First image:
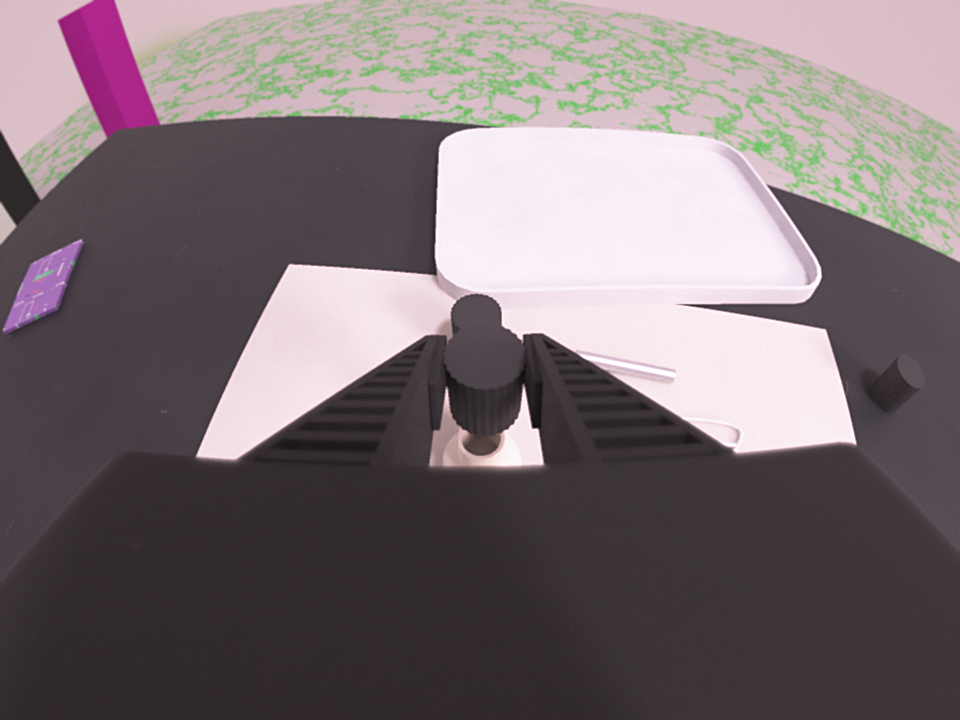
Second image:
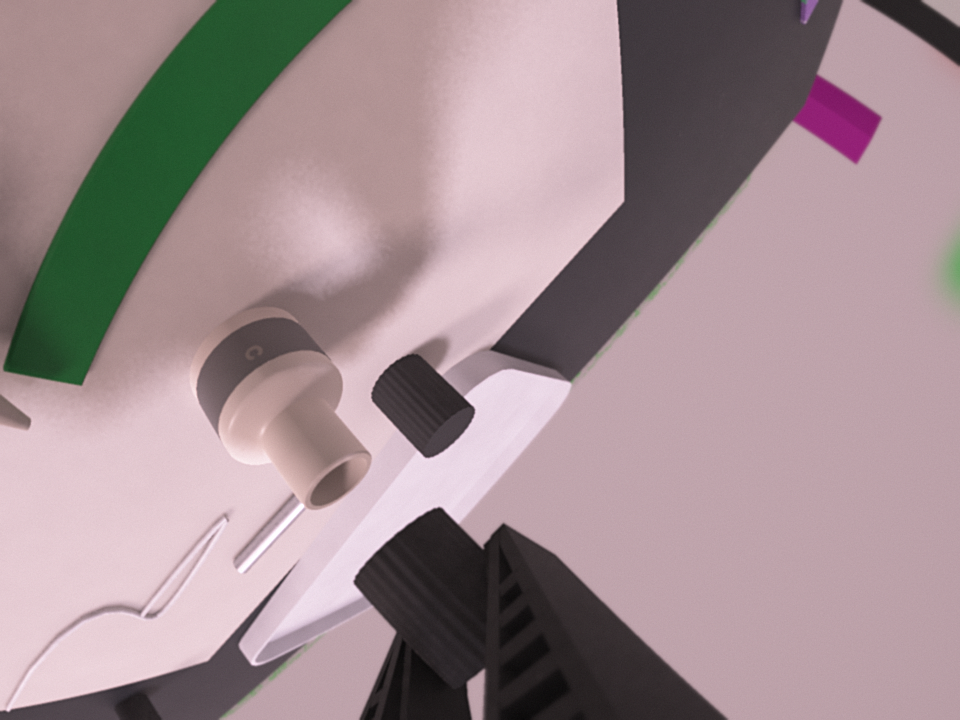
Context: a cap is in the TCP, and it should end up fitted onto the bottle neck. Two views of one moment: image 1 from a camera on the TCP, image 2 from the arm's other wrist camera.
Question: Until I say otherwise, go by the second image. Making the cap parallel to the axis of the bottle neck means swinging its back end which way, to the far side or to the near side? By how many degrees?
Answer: near side, 1°

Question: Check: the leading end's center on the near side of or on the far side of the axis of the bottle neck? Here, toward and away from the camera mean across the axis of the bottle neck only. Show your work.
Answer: The second image: leading end at (398, 546), bottle neck at (339, 482)
The first image: leading end at (485, 404), bottle neck at (481, 437)
Let g be the gap along the axis, d the offset away from the second image's camera, and s the offset to the right in the second image
s ≈ 0.7 mm
In the second image it looks 16.3 mm out along the axis: 0.93 g + 0.37 d = 16.3
In the first image it looks 10.2 mm out along the axis: 0.43 g + 0.75 d + 0.5 s = 10.2
Solving: g = 15.9 mm, d = 4.0 mm
Answer: far side
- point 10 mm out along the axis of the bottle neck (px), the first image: (480, 424)
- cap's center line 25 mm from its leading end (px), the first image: (485, 357)
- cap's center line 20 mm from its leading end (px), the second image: (473, 624)
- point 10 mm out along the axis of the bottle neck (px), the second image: (371, 521)
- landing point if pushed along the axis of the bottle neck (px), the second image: (346, 486)
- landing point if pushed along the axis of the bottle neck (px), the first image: (485, 427)
